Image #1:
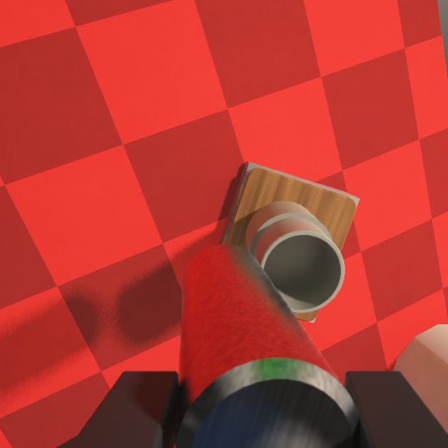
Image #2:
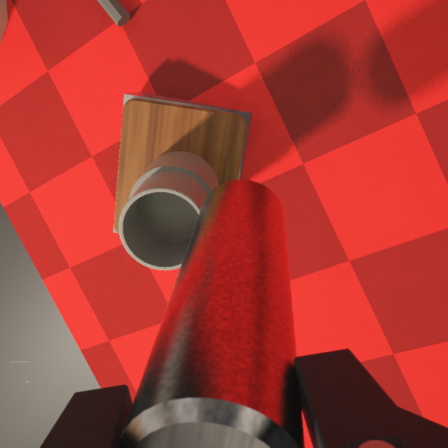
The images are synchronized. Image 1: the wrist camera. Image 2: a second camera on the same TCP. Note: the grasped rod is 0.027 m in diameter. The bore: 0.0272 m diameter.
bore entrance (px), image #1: (302, 272)
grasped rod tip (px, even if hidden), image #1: (223, 282)
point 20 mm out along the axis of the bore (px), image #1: (314, 294)
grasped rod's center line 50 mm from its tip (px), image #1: (240, 343)
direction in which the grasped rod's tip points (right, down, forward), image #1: [-0.15, -0.09, 0.98]
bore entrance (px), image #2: (162, 230)
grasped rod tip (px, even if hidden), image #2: (242, 216)
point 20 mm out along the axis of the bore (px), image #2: (151, 255)
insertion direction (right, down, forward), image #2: [0.06, -0.30, 0.95]
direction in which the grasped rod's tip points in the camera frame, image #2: [0.12, -0.38, 0.92]
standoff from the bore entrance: 2.6 mm
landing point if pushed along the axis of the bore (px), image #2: (242, 213)
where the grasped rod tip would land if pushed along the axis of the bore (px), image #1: (223, 279)
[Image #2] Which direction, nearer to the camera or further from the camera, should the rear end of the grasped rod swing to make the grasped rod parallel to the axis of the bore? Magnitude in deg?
nearer, 6°
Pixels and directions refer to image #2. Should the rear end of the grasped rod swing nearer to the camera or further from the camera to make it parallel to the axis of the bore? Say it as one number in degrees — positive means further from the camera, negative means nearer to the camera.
-6
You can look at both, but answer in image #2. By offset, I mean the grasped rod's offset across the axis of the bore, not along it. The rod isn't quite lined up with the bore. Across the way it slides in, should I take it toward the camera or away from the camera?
away
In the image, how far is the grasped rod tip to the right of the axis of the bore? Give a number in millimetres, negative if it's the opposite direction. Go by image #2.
24.9
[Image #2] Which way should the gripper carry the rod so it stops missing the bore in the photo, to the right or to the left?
It should carry it to the left.
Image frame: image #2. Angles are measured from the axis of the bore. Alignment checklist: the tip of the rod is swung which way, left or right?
right
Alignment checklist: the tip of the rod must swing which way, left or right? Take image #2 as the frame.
left
